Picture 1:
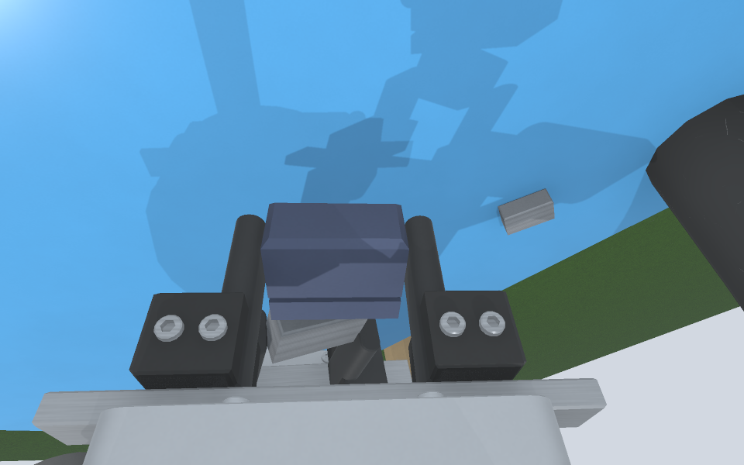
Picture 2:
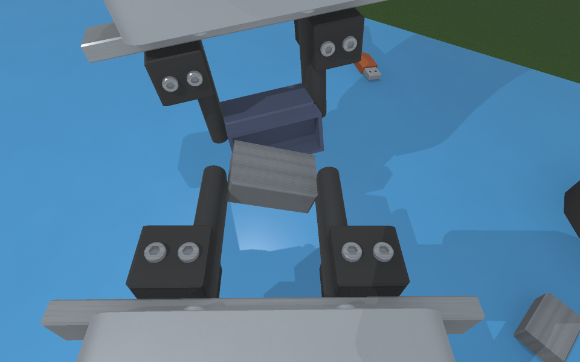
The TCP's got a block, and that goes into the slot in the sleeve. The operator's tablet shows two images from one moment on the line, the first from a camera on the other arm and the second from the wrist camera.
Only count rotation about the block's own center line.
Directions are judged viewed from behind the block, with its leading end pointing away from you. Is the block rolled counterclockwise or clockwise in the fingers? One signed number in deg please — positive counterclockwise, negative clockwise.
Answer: -14
